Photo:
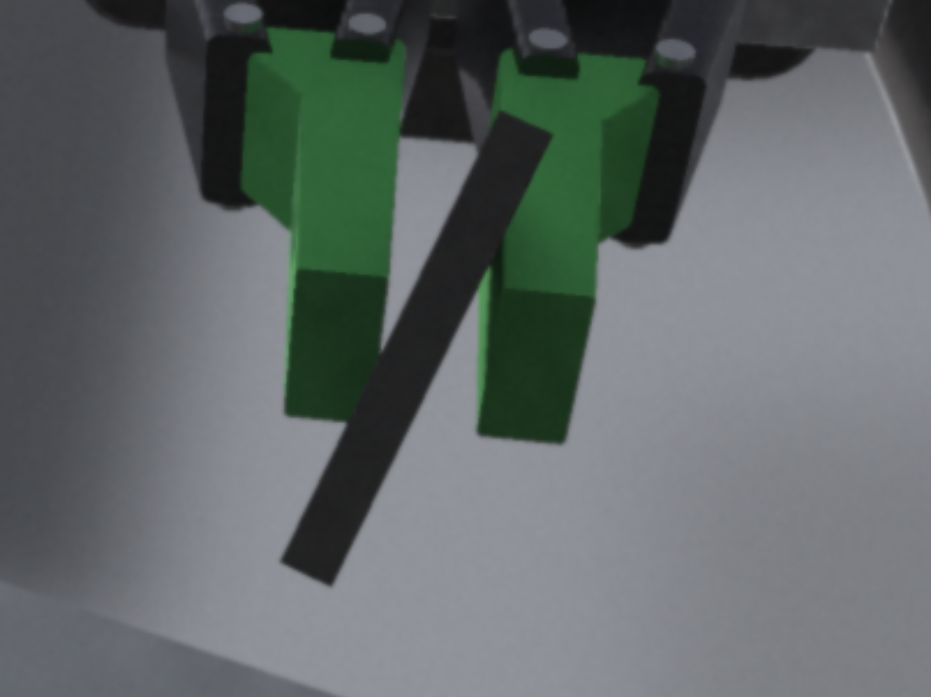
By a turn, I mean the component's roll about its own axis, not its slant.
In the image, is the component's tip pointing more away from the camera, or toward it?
Toward
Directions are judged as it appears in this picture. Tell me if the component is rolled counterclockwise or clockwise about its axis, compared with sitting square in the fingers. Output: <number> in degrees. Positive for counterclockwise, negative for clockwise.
-20
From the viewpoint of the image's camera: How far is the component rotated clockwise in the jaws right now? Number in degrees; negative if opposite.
+20
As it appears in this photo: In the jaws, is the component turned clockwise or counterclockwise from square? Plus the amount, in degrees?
20° clockwise
